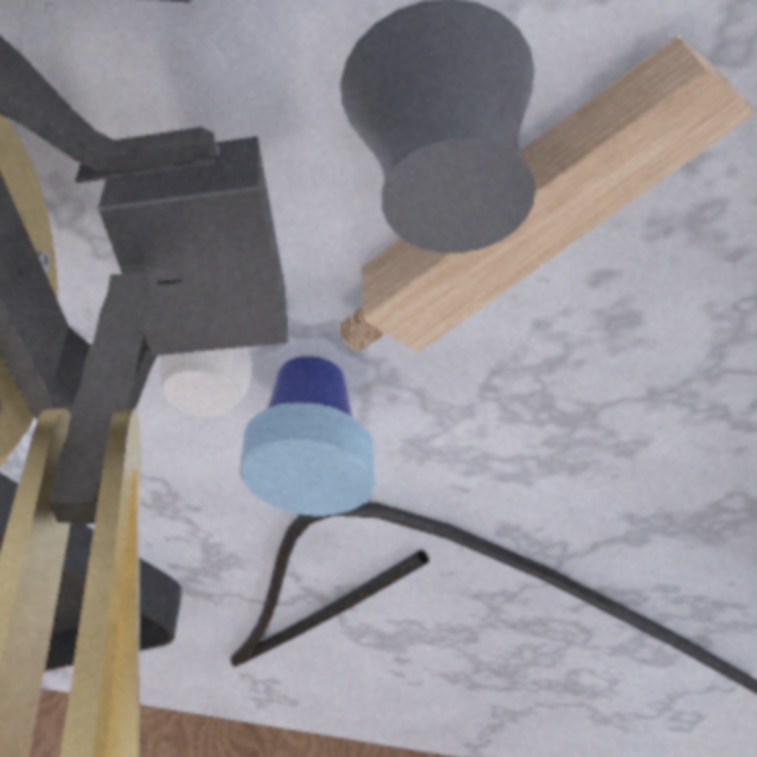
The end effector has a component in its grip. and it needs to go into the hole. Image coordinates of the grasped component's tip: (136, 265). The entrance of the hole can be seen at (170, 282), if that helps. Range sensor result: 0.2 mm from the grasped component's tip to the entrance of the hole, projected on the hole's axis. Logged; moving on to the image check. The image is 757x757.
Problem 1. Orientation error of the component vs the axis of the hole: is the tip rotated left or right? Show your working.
Tip at (136, 265)
30 mm back along its center line: (101, 407)
If it were straight, that would be at (108, 407)
The difference has a component of 7.8 px left
At about 7.01 px/mm, that's 7.8 / 7.01 = 1.1 mm
Its rear end leans asin(1.1 / 30) = 2° that way, so its tip points right
Answer: right

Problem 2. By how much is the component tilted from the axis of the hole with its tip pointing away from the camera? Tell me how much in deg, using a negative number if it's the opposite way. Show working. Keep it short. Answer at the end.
If it were straight, the component would be seen about 43° from end-on
It's seen about 44° from end-on
Its rear end leans 44 - 43 = 1° away from the camera, so its tip points towards the camera
Answer: -1

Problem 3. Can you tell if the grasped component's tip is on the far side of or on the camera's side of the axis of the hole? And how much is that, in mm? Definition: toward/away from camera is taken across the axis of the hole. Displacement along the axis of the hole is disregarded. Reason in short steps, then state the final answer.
Tip at (136, 265), hole at (170, 282)
Gap along the axis ≈ 0.2 mm
Pushed straight in, it lands at (136, 265)
Its miss has a component of 11.8 px towards the camera
Scale that way ≈ 4.07 px/mm
Offset = 11.8 / 4.07 = 2.9 mm
Answer: camera's side, 2.9 mm
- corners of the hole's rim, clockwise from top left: (157, 281), (181, 278), (182, 282), (159, 285)
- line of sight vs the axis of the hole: 44 deg
